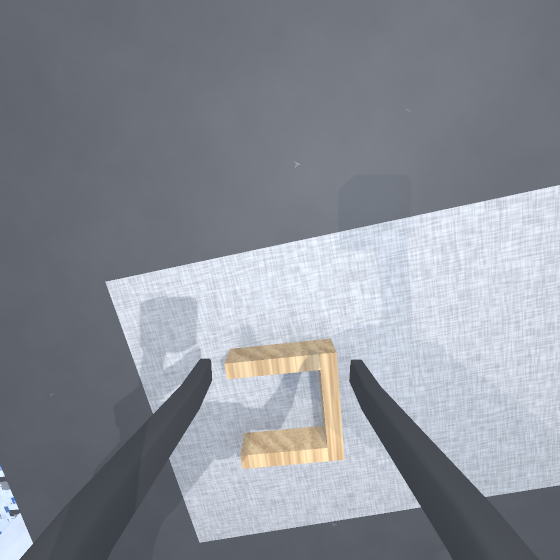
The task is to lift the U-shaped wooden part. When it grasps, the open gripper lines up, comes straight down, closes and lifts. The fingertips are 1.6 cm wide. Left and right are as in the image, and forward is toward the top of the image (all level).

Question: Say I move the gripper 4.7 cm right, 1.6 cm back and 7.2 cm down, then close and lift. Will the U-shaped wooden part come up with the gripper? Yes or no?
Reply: No
